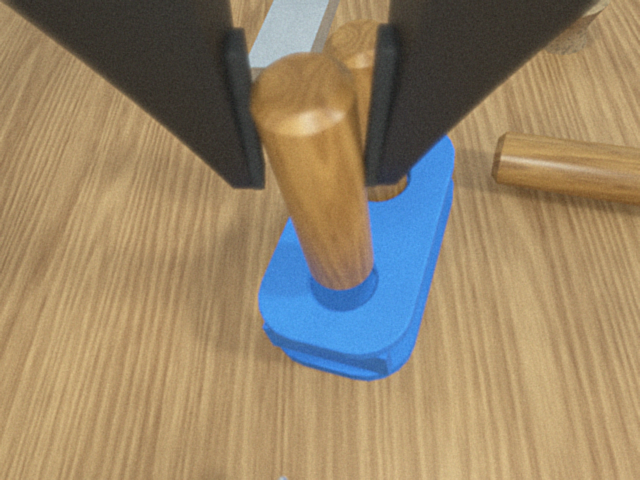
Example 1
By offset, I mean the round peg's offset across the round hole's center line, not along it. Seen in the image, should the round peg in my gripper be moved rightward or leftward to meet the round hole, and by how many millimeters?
Leftward, 0.8 mm
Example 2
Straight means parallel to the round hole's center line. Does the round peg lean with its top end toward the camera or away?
toward
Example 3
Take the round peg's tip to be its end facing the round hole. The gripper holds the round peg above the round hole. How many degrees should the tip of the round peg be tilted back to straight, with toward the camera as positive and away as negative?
+7°
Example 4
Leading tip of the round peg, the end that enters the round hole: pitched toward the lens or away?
Away
